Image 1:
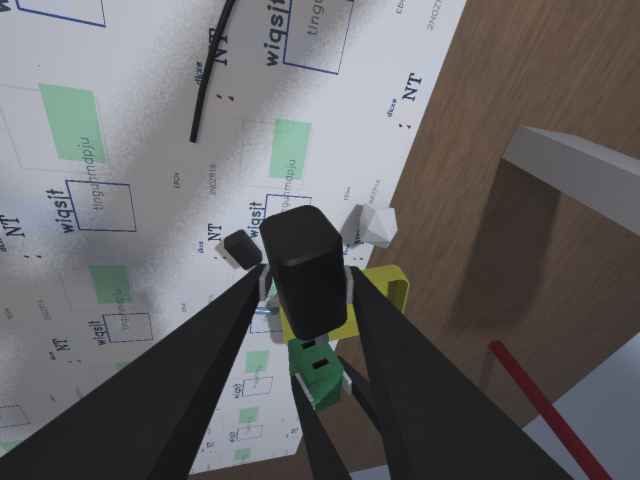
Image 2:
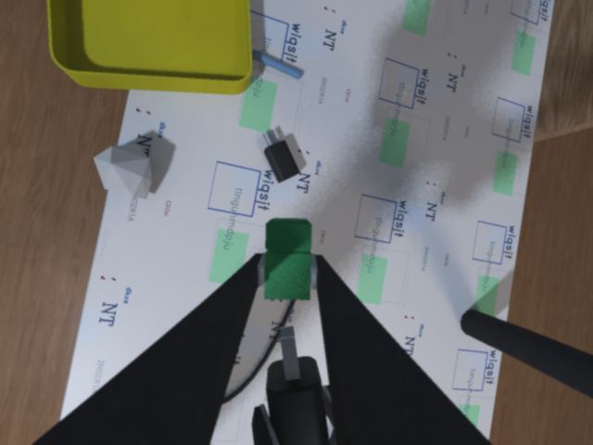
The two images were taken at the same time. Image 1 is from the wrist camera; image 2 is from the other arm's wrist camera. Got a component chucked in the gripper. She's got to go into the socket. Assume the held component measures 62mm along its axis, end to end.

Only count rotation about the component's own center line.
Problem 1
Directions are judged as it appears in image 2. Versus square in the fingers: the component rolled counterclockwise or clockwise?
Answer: Clockwise
